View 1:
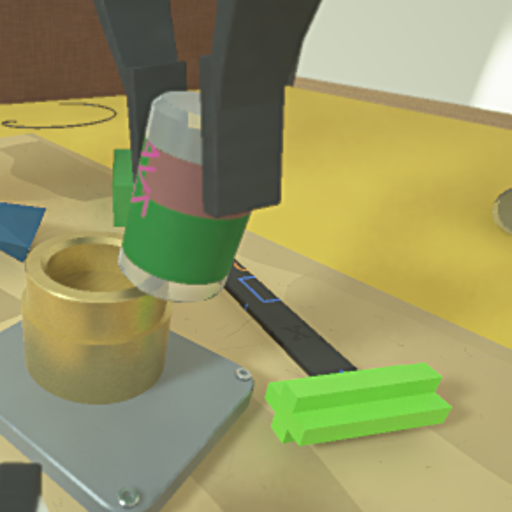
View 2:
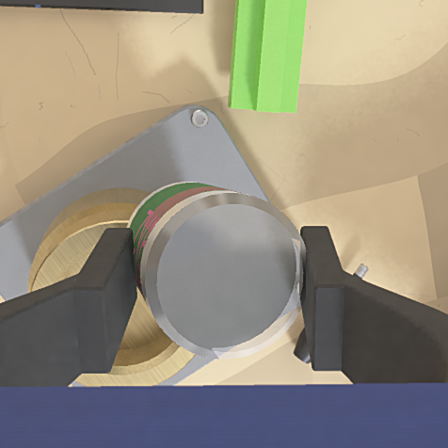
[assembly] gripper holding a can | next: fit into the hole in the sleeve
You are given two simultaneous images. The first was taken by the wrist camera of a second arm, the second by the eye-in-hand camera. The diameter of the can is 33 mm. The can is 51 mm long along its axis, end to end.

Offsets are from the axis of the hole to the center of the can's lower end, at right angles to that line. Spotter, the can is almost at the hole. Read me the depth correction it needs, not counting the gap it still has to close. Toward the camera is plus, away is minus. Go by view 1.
-9 mm
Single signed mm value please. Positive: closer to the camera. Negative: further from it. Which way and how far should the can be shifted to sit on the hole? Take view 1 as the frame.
-9
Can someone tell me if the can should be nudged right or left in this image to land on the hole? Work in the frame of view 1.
It should be nudged left.
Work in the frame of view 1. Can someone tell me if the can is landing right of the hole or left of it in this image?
It's landing right of it.
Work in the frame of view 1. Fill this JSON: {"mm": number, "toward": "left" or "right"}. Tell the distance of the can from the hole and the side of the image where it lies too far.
{"mm": 23, "toward": "right"}
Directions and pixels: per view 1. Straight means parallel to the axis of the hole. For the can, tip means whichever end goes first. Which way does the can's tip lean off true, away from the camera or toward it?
Away
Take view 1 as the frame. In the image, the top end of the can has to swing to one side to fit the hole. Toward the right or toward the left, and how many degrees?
Toward the left, 8°
